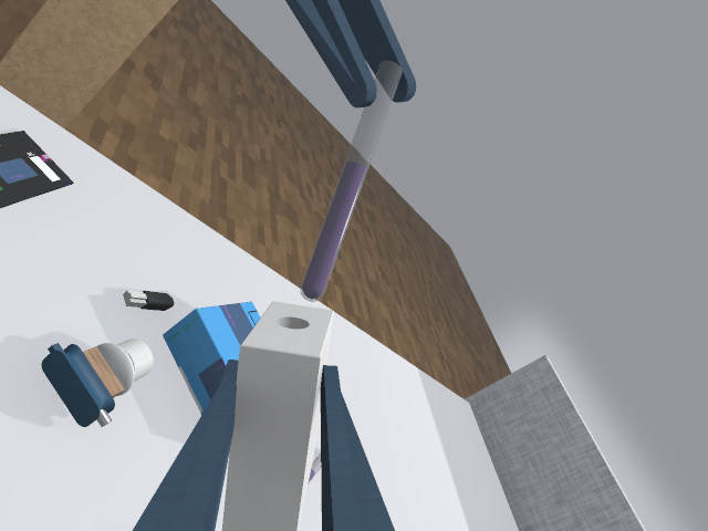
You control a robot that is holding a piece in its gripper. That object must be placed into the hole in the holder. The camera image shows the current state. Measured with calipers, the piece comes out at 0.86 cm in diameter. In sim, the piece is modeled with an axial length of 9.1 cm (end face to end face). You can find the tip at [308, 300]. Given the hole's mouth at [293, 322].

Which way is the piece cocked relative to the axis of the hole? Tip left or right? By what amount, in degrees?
left, 13°

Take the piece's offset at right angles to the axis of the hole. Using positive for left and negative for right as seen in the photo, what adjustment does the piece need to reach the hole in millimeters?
+4.2 mm
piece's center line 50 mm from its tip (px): [355, 167]

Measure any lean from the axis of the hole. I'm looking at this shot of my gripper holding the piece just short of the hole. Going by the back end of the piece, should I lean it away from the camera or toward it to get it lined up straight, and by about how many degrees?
Toward the camera, 20°

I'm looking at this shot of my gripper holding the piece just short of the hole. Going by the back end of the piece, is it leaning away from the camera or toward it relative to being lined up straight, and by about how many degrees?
Away from the camera, 20°
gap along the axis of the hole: 7.5 mm

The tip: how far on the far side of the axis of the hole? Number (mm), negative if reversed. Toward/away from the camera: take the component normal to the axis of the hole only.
+3.0
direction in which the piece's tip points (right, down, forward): [-0.32, 0.93, -0.15]
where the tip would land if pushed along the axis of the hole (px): [305, 321]
